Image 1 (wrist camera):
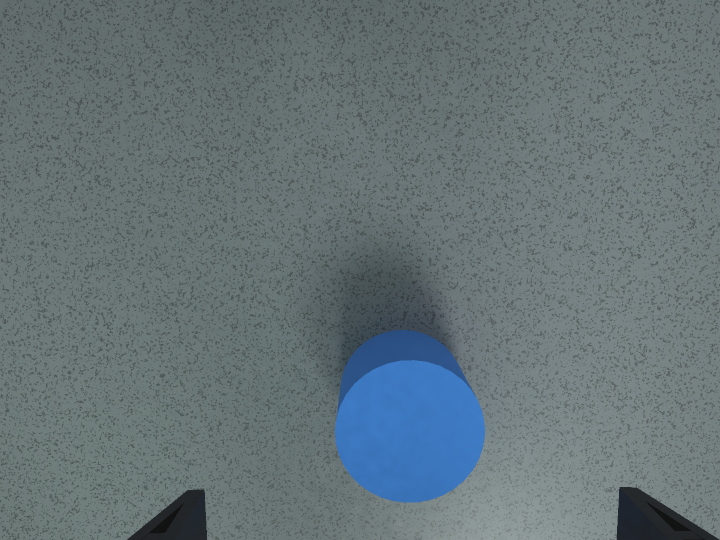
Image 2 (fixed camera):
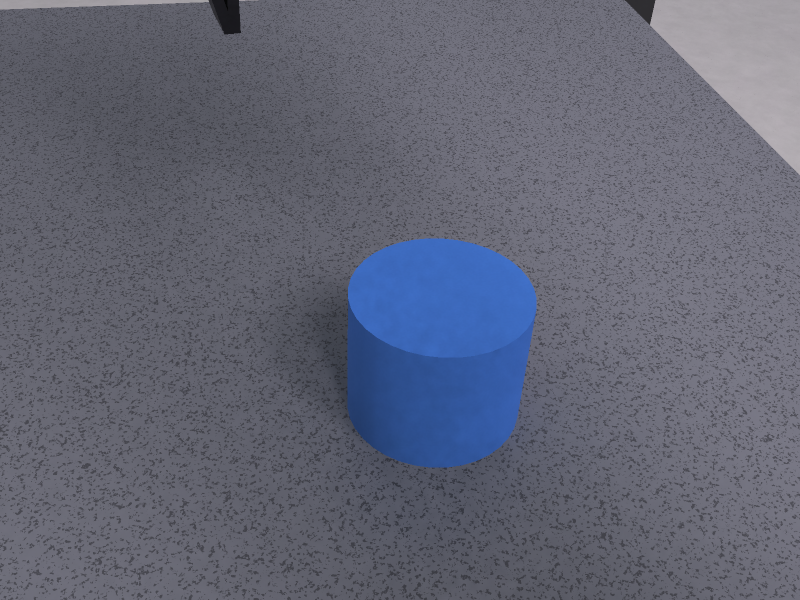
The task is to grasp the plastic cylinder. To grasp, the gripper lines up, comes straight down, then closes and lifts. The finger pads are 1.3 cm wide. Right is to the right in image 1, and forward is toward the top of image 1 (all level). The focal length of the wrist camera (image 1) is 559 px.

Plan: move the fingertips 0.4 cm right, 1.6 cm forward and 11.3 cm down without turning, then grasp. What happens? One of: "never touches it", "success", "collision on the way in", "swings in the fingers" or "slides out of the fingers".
slides out of the fingers
